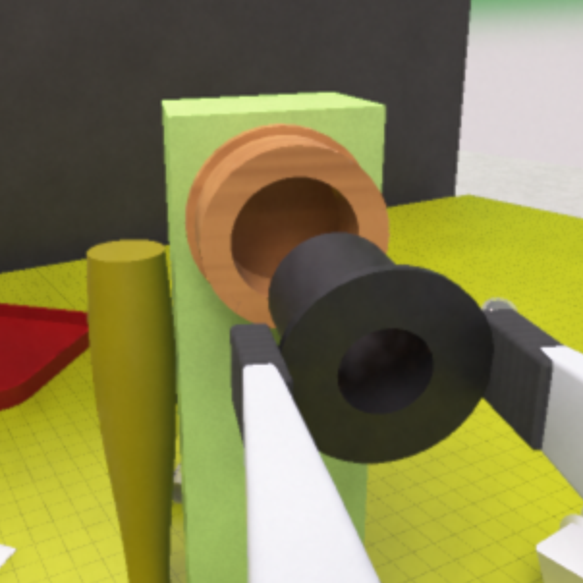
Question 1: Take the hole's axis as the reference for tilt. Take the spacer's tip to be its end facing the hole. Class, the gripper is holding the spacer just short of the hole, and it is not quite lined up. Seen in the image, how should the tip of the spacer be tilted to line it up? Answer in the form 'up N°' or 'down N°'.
down 4°
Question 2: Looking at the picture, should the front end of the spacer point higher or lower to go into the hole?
lower
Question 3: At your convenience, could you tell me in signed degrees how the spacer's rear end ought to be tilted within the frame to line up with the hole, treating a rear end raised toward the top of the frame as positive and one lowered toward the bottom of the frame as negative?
+4°
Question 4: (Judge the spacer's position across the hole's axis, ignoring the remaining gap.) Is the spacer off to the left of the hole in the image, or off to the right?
It's off to the right.
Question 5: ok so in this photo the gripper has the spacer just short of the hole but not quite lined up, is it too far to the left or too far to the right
too far to the right
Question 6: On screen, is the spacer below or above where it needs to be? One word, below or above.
below
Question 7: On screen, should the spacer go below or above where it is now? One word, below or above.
above
